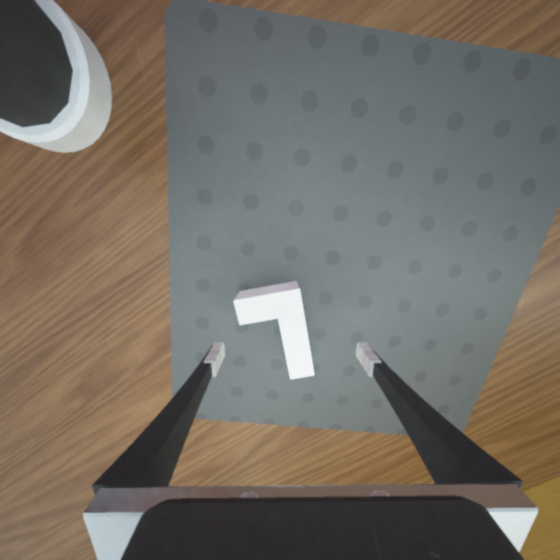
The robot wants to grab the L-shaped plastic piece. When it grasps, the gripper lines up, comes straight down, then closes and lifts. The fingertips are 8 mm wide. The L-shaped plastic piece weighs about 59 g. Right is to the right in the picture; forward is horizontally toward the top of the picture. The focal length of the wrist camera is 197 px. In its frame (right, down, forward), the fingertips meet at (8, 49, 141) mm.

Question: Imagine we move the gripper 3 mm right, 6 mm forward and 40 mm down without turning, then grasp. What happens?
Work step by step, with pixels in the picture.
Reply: Open fingertips: (238, 317) and (342, 317)
Their height above the table: 13 mm
Way in: clear.
The fingers overlap it by 13 mm from their tips.
Width at the pads: 54 mm
Once gripped, the pads press on it about 5° from head-on.
Weight: about 59 g
Center of mass: (283, 322), 12 mm horizontally from the middle of where it's gripped
The pads can hold that.
Answer: It's held firmly, and lifts cleanly.

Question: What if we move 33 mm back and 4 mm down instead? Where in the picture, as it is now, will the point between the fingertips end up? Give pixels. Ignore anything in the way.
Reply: (289, 383)

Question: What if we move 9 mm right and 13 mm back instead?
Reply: (303, 365)

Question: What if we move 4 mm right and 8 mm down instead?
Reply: (295, 342)

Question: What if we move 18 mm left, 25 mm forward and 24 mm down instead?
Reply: (267, 304)

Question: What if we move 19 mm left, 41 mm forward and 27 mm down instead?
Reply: (265, 283)

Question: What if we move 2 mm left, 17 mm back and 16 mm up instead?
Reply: (288, 386)
